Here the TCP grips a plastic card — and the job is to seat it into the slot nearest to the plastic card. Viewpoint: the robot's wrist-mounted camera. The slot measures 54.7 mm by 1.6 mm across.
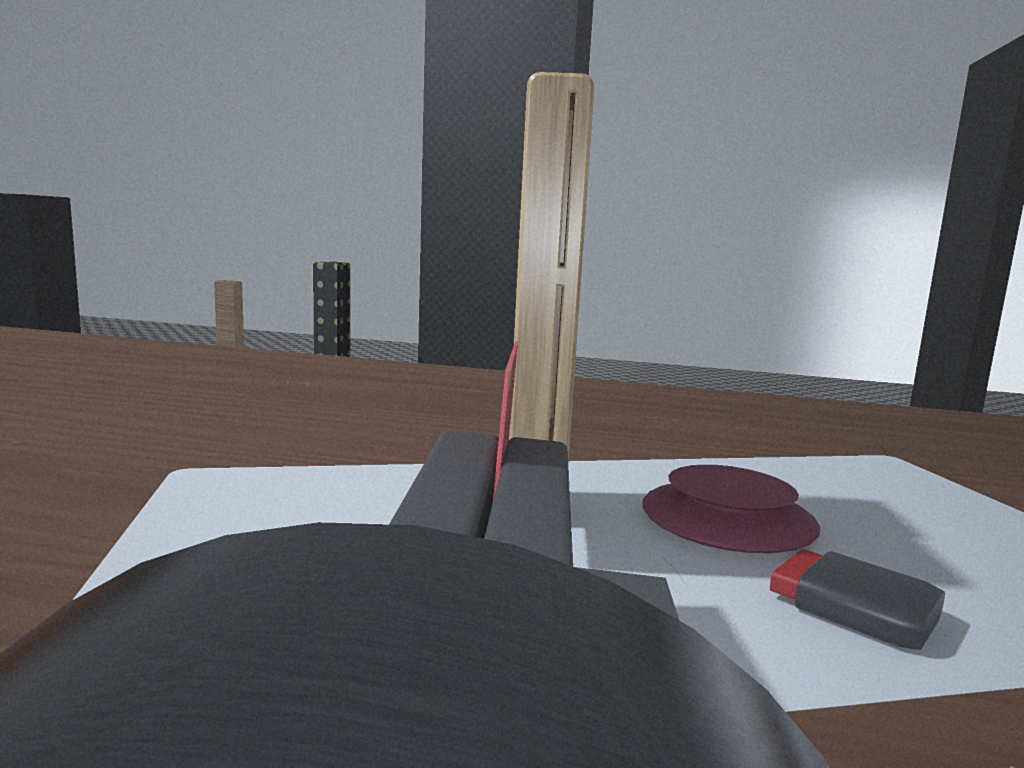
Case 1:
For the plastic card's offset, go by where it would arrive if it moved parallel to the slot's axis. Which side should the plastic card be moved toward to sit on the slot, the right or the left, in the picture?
right
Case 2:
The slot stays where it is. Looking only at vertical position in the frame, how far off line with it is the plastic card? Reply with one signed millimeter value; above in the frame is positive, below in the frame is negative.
-15.0 mm
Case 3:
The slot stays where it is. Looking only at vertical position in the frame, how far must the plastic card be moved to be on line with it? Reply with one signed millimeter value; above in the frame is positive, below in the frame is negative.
+15.0 mm
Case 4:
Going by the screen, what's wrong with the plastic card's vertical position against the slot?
It's low
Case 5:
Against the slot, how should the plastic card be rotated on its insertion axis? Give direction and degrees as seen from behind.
Anticlockwise 2°
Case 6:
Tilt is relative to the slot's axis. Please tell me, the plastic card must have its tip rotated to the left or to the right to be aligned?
To the right.
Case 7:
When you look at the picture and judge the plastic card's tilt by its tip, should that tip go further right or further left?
The tip should go further right.
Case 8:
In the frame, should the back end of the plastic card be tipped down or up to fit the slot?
down
